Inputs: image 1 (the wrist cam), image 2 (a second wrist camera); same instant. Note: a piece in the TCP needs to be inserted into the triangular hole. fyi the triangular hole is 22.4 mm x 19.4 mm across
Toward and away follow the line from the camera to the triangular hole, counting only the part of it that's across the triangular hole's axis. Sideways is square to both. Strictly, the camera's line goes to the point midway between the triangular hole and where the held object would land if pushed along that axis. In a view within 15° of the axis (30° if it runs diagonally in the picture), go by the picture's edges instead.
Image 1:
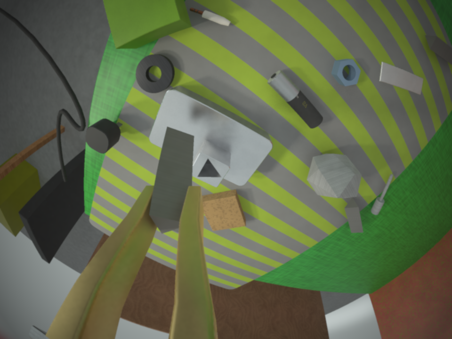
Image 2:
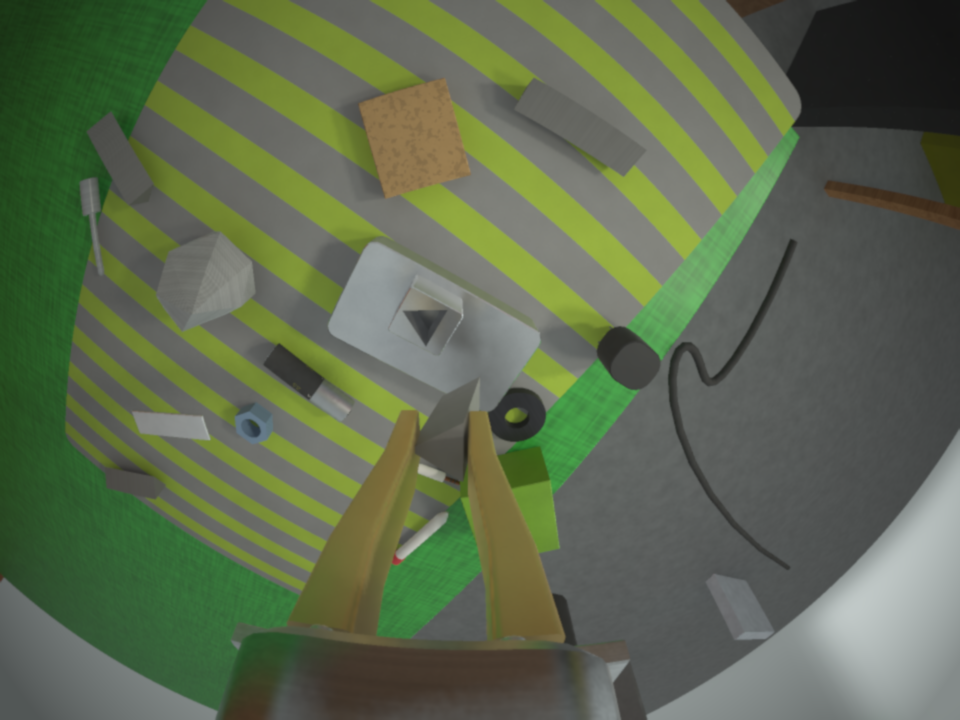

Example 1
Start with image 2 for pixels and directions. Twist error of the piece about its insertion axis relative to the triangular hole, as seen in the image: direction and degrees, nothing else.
counterclockwise 30.1°
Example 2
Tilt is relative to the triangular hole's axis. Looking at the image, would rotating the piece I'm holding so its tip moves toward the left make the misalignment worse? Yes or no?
No
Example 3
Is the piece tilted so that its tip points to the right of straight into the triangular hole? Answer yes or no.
yes
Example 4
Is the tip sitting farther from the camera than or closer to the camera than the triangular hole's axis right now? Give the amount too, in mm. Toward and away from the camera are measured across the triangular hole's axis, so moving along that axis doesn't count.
farther, 35.6 mm
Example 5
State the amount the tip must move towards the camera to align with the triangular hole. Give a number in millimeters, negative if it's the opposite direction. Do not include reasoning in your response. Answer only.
35.6
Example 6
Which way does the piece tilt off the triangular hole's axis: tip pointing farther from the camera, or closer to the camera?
farther
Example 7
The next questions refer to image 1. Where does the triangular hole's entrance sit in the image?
(208, 171)
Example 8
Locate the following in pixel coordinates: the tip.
(177, 137)
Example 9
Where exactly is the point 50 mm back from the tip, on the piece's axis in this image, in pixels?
(170, 189)
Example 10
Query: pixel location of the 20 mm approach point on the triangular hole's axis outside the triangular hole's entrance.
(205, 184)
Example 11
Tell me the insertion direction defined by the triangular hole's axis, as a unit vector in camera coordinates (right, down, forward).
[0.05, -0.53, 0.84]
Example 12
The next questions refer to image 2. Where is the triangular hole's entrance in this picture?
(425, 322)
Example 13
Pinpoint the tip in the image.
(467, 397)
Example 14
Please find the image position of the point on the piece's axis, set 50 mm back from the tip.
(453, 429)
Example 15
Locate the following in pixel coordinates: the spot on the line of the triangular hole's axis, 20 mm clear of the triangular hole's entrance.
(422, 337)
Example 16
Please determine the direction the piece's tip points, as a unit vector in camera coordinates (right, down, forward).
[0.07, -0.17, 0.98]
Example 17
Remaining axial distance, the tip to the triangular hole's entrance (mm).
9.7 mm
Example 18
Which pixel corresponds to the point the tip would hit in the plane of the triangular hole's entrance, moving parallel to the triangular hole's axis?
(466, 387)
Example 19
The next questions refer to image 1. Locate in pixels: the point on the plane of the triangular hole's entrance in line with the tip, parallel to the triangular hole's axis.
(181, 132)
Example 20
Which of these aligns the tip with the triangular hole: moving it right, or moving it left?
right
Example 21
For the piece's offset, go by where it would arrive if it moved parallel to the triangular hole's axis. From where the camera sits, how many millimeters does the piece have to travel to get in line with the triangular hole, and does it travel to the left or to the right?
34.2 mm, to the right
